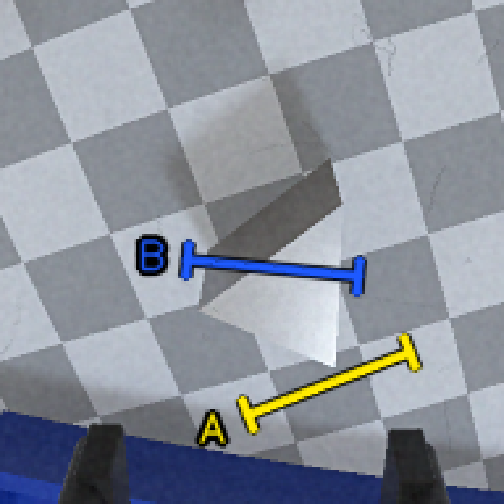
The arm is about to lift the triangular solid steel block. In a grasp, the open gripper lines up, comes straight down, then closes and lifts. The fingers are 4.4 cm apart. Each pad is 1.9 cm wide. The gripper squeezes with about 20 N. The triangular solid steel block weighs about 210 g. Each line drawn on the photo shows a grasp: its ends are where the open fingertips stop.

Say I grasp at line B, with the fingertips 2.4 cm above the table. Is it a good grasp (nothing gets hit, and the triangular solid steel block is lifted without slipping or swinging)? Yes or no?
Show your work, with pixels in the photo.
Open fingertips: (187, 259) and (358, 276)
Way in: clear.
The fingers overlap it by 1.3 cm from their tips.
Width at the pads: 3.4 cm
Once gripped, the pads press on it head-on.
Weight: about 210 g
Center of mass: (289, 265), 0.4 cm horizontally from the middle of where it's gripped
The pads can hold that.
Answer: Yes
